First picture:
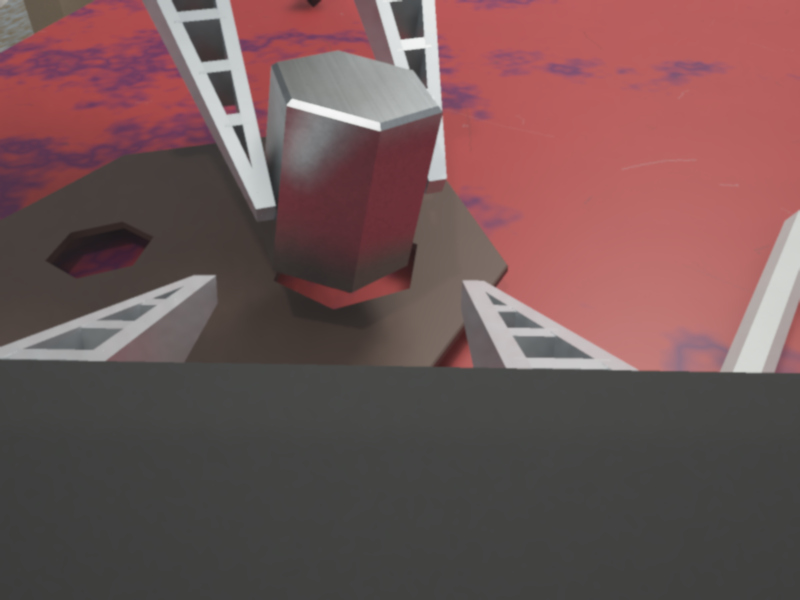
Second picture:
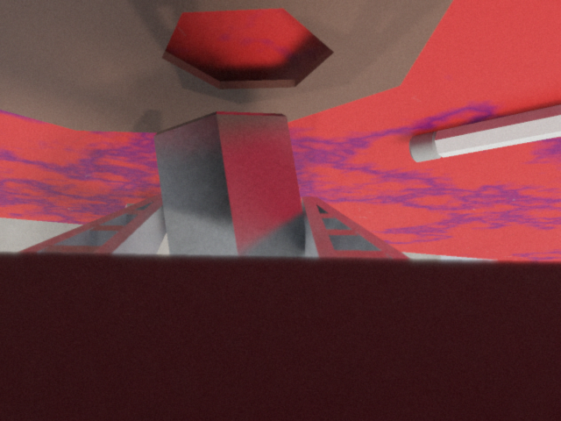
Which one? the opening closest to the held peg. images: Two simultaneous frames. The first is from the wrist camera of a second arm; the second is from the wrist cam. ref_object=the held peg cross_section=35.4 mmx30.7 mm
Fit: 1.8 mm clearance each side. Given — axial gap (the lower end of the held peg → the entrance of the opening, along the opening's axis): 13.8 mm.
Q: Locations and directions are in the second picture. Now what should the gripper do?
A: Tilt the held peg's back end 11 degrees left and 4 degrees towards the camera, pivoting on its leading end. Roll it 24 degrees clockwise, as seen from its back end. Shift the held peg 4.8 mm right and 13.5 mm towards the camera. Then guide it straight in.
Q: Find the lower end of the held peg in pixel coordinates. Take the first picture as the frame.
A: [332, 247]
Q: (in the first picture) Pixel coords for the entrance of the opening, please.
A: [347, 261]
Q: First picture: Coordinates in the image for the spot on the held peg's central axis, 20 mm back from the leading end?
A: [344, 171]
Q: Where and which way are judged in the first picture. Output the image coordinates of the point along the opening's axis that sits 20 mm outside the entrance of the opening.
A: [343, 193]
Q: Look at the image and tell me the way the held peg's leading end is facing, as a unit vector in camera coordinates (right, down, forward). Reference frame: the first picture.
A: [-0.18, 0.76, 0.62]
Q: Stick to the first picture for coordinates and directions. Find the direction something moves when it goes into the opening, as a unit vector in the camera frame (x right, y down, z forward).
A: [0.01, 0.79, 0.61]
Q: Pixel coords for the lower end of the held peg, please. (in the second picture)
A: [223, 132]
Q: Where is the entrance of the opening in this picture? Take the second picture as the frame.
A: [246, 55]
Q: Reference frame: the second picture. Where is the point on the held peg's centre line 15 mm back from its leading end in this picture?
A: [232, 192]
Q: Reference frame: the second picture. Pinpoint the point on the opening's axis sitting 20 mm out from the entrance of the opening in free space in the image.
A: [243, 139]
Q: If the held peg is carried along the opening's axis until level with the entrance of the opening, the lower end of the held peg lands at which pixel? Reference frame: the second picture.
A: [225, 80]
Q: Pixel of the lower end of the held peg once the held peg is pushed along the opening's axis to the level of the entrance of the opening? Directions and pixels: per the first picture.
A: [336, 295]
